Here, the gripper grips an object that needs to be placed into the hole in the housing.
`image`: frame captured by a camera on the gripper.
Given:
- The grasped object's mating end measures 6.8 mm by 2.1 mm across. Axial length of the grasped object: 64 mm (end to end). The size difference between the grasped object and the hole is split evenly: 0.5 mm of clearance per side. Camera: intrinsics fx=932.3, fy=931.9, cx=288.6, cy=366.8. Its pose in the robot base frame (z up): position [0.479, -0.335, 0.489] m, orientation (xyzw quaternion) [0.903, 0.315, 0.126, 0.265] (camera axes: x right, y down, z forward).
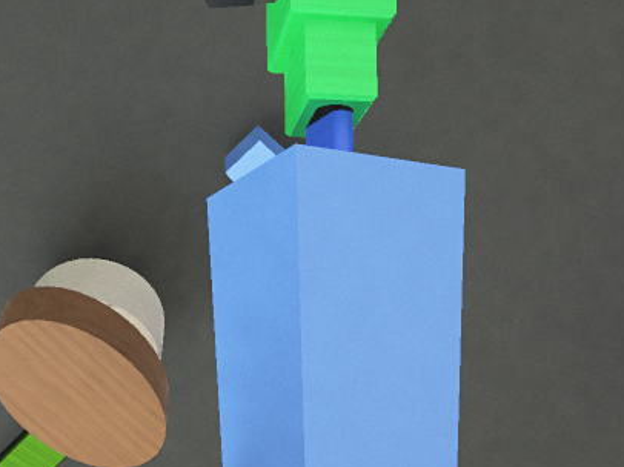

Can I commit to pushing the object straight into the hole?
Not yet. Turn the object 17.9° anticlockwise, as seen from its rear end. Then slide it straight in.
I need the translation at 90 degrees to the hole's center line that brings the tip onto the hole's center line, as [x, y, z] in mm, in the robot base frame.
[0.1, 0.0, 0.0]
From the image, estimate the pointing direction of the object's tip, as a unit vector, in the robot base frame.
[-0.48, 0.62, -0.62]
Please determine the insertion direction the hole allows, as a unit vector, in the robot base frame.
[-0.48, 0.62, -0.62]
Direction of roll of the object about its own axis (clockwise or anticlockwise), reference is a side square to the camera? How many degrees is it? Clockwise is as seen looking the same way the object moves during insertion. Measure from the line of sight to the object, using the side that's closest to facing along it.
30.2° clockwise
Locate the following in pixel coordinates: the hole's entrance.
(328, 120)
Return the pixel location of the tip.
(328, 121)
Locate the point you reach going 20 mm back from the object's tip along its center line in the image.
(332, 333)
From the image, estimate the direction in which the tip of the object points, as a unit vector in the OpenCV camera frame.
[-0.01, -1.00, 0.08]
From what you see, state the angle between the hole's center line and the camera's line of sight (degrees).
70.6
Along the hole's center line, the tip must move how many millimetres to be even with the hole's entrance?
0.2 mm
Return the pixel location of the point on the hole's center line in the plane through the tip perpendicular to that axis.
(328, 121)
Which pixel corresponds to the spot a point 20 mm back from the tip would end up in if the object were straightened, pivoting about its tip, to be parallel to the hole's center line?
(332, 333)
